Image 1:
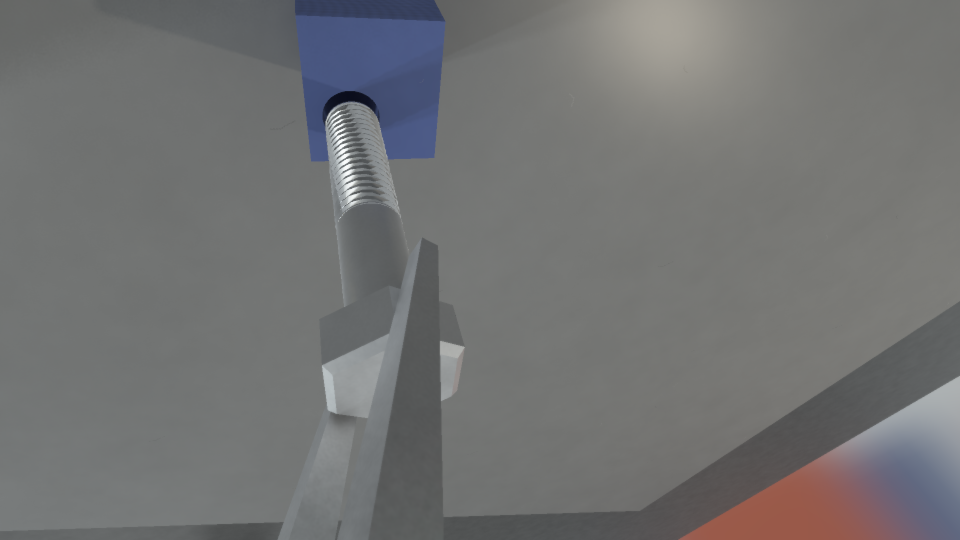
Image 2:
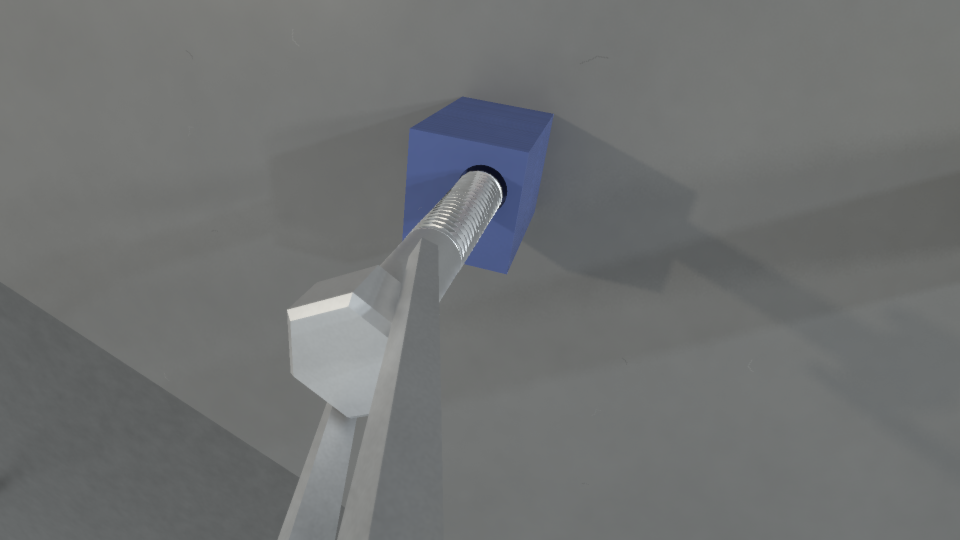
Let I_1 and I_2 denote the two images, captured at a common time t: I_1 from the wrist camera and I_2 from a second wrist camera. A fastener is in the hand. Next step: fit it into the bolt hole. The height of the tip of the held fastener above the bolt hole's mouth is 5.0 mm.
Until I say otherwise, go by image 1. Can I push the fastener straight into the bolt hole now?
Yes. It's lined up and straight, so guide it straight in.

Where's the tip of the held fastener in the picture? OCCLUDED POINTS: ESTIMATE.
(352, 124)

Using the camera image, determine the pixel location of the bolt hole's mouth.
(351, 117)

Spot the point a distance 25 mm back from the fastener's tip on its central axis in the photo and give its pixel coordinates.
(358, 161)

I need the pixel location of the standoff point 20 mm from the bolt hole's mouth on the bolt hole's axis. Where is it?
(356, 145)

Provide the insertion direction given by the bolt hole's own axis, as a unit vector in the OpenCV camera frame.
[-0.25, -0.70, 0.67]

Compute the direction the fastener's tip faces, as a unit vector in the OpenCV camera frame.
[-0.25, -0.70, 0.67]

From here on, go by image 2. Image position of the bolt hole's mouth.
(482, 189)

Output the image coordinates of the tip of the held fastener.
(479, 193)

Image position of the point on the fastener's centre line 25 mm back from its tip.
(462, 215)

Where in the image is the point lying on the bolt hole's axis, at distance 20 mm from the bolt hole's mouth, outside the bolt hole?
(469, 206)

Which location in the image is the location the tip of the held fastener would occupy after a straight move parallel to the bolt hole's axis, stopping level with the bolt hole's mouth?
(482, 189)

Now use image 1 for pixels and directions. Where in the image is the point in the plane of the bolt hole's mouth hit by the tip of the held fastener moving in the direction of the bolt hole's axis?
(351, 117)
